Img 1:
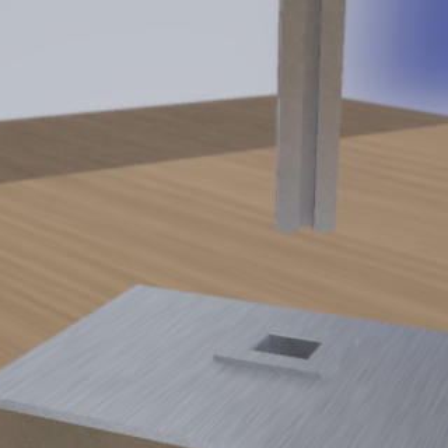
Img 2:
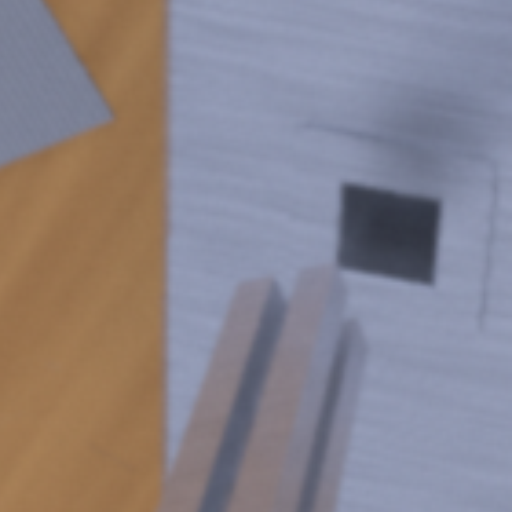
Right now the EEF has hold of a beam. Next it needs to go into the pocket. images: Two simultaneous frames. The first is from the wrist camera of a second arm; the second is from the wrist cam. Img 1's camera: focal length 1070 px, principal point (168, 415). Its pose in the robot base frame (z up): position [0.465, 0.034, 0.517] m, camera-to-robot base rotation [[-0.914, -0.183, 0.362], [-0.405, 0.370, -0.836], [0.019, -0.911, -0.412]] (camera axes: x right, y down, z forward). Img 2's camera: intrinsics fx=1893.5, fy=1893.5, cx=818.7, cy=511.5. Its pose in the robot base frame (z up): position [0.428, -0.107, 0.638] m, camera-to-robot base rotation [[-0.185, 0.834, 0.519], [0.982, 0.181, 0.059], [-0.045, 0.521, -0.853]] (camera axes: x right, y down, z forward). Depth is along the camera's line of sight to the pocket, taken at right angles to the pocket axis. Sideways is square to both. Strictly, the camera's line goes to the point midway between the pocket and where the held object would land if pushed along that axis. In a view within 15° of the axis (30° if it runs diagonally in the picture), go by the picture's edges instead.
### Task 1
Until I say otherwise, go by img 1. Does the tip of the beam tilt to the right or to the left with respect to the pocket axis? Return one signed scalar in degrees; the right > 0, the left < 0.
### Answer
2

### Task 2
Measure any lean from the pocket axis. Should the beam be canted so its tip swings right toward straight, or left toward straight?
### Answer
Left

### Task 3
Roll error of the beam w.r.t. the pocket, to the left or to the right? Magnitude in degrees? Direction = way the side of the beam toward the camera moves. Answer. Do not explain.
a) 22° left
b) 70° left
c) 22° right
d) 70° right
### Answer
c

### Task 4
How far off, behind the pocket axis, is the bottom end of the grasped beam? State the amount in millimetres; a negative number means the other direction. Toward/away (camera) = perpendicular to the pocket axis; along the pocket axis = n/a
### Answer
2.8

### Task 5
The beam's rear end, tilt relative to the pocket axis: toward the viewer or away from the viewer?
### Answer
toward

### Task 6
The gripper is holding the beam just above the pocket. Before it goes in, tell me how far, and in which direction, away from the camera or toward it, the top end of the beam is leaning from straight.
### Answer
8 degrees, toward the camera
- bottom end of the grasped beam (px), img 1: (304, 221)
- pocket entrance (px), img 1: (287, 345)
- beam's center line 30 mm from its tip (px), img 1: (309, 49)
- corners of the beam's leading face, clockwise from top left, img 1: (275, 211), (329, 210), (334, 231), (277, 233)
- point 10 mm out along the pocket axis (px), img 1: (291, 293)
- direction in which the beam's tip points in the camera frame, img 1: [0.04, 0.85, 0.53]
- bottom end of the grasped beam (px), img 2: (304, 316)
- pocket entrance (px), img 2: (388, 237)
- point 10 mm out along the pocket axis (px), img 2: (366, 274)
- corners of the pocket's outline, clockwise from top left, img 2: (344, 184), (439, 202), (431, 288), (339, 270)
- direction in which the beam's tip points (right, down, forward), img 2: [-0.10, -0.54, 0.84]
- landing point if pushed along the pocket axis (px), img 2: (361, 227)
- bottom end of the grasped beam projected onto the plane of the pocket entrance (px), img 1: (295, 340)
